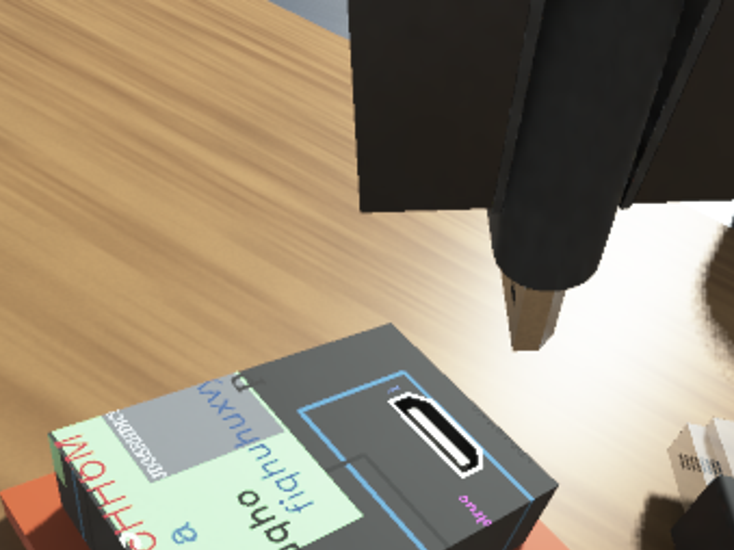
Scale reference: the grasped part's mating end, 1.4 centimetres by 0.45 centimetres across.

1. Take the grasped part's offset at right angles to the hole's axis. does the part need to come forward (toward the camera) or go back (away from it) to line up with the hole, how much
back, 2.5 mm
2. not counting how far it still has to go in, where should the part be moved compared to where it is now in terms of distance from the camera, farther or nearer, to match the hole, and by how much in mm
farther, 2.5 mm
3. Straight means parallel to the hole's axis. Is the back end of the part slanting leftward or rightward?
It slants leftward.
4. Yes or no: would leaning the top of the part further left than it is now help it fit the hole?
no
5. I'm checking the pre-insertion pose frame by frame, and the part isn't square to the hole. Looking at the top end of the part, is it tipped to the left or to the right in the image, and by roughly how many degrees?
To the left, about 8°
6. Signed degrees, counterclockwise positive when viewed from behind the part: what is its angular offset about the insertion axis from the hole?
-35
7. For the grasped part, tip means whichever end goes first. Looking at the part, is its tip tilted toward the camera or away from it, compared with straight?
away
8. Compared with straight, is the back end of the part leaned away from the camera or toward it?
Toward the camera
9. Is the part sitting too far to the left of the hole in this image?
No
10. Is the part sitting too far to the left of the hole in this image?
No
